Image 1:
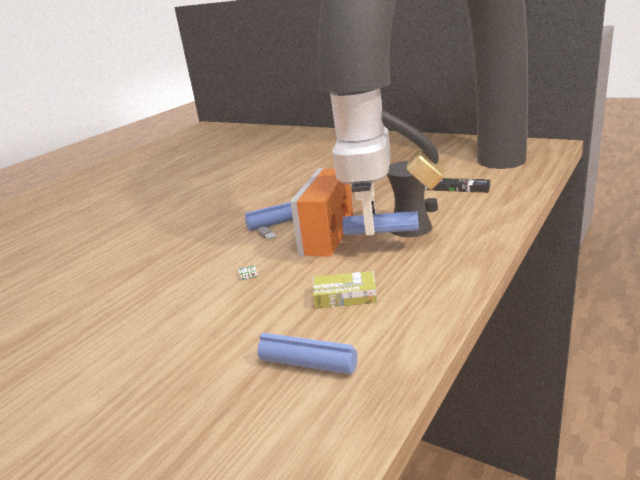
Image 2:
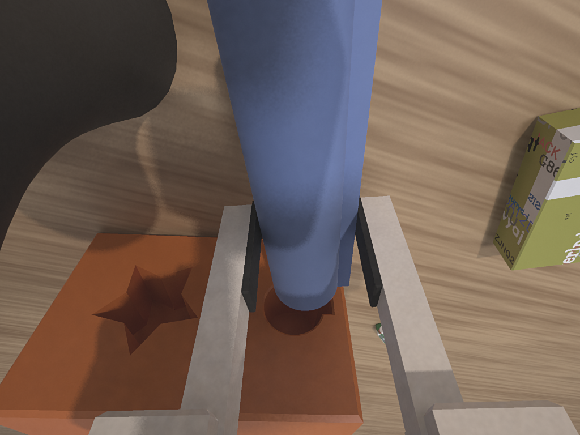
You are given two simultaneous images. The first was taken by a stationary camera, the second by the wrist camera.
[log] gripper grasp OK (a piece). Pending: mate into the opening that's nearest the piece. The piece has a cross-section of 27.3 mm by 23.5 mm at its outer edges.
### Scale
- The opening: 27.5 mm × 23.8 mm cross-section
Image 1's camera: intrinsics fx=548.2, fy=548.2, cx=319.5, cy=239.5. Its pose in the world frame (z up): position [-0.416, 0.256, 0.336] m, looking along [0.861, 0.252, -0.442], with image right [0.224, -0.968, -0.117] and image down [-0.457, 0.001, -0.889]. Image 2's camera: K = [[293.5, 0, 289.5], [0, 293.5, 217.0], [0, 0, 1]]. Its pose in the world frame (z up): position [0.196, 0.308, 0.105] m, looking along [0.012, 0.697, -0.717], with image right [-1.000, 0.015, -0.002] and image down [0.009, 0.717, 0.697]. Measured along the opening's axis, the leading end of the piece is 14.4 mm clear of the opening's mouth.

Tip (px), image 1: (344, 225)
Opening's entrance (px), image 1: (333, 223)
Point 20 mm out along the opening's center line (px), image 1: (349, 223)
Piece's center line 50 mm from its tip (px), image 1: (383, 223)
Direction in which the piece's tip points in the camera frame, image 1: [-0.98, 0.06, 0.21]
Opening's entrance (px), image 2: (293, 305)
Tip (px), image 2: (305, 282)
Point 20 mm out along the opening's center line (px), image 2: (296, 276)
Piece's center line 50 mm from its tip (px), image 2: (296, 175)
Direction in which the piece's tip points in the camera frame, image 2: [0.08, 0.69, 0.72]
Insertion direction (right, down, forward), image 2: [-0.05, 0.72, 0.70]
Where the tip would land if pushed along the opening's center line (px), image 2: (302, 302)
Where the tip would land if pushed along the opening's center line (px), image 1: (333, 225)

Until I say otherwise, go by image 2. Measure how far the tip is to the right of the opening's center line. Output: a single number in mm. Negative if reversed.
3.4

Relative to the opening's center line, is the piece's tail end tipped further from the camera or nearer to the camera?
Nearer

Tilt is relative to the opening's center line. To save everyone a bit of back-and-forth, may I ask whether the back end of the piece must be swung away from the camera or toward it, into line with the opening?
Away

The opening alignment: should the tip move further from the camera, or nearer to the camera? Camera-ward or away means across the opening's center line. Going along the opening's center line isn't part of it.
Nearer

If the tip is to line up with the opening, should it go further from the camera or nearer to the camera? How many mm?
Nearer, 1.7 mm
